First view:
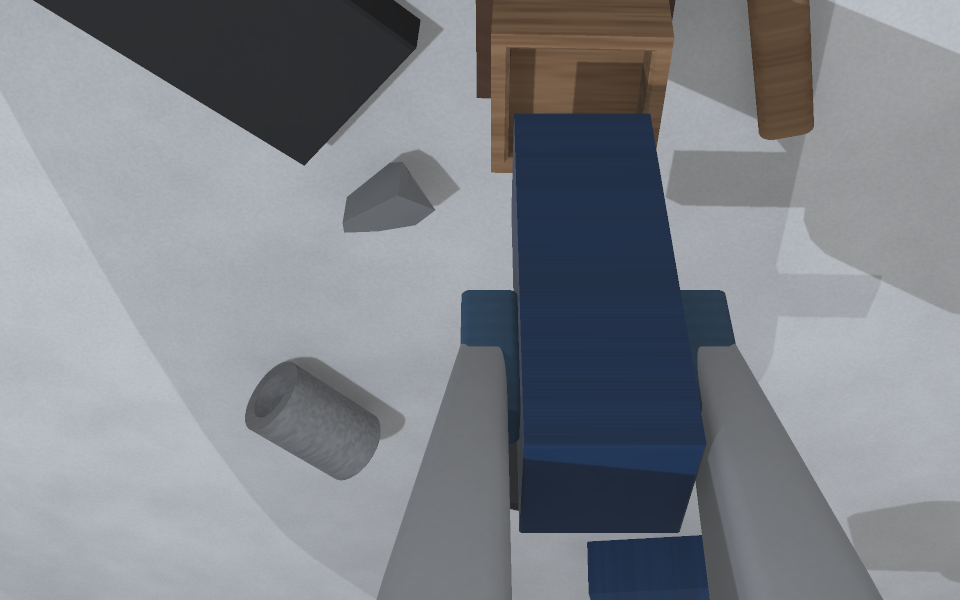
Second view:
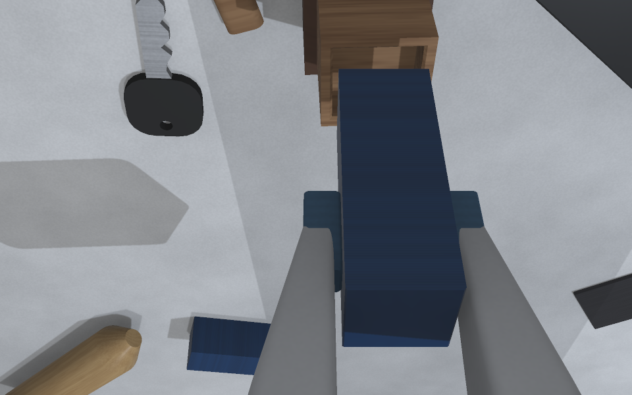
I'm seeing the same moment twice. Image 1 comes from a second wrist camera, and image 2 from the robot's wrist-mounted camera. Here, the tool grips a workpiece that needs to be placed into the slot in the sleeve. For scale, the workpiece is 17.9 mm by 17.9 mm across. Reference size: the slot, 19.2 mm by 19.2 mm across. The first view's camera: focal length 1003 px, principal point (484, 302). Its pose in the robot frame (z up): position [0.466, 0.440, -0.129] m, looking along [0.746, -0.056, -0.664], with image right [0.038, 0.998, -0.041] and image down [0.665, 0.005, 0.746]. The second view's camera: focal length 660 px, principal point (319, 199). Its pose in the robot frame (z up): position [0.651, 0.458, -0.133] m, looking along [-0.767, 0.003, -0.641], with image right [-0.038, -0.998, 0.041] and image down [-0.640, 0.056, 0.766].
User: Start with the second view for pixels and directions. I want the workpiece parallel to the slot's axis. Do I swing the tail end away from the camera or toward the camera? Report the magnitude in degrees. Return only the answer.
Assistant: away, 1°

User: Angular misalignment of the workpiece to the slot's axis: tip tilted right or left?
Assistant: right

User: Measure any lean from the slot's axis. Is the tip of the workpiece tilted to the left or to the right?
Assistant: The tip is tilted to the right.

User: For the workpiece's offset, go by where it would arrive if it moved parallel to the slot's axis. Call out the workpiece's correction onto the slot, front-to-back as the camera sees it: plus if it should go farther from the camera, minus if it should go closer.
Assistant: +2.5 mm
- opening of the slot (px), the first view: (576, 109)
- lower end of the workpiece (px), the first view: (577, 163)
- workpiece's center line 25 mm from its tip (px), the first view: (589, 300)
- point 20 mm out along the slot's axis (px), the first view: (579, 205)
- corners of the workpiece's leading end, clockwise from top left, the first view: (514, 111), (650, 111), (634, 210), (511, 210)
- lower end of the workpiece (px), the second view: (380, 102)
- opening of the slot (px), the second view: (376, 84)
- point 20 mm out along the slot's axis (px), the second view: (385, 149)
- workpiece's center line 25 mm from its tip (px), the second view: (388, 192)
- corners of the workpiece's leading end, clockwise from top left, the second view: (338, 67), (428, 67), (418, 133), (336, 133)
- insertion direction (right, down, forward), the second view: [-0.04, -0.77, 0.64]
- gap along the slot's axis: 8.7 mm
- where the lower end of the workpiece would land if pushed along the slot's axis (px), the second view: (376, 75)
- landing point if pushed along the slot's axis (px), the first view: (576, 123)
